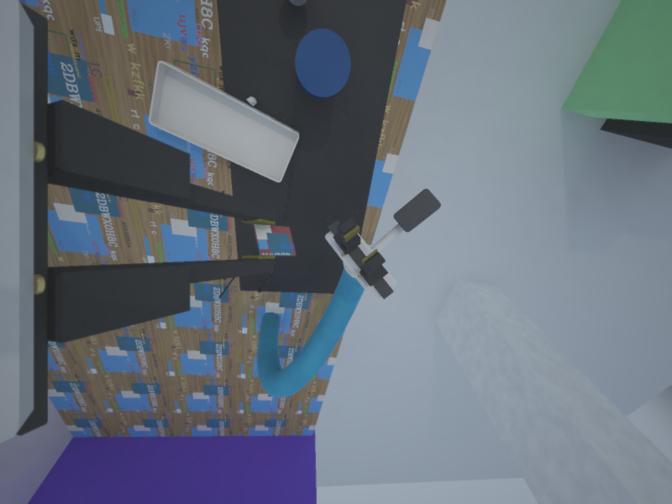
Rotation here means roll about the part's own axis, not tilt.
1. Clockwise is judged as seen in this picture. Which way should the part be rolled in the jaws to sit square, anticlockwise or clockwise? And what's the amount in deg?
clockwise, 20.6°

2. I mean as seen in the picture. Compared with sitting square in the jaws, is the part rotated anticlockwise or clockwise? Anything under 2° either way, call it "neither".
anticlockwise

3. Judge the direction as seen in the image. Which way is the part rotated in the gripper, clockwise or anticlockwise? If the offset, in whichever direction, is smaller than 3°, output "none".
anticlockwise

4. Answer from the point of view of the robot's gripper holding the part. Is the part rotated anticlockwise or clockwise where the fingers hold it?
anticlockwise
